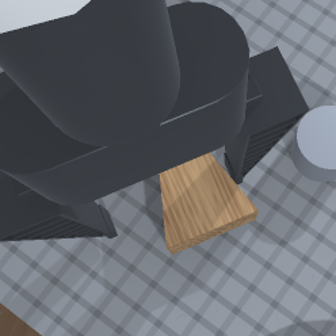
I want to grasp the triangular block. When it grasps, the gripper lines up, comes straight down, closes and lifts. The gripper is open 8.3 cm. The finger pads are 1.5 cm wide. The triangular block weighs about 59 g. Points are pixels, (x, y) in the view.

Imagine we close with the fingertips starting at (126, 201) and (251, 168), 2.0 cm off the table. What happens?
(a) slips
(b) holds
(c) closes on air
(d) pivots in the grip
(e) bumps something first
b
